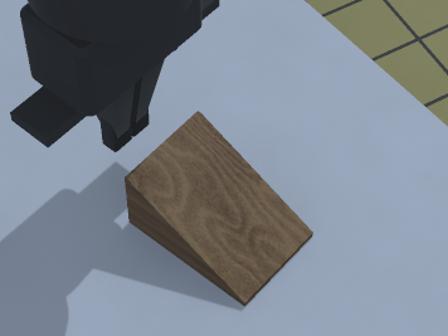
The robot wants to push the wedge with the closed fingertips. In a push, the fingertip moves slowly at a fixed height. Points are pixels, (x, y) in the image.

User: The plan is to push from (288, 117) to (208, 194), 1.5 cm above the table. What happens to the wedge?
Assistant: It slides along with almost no turn.
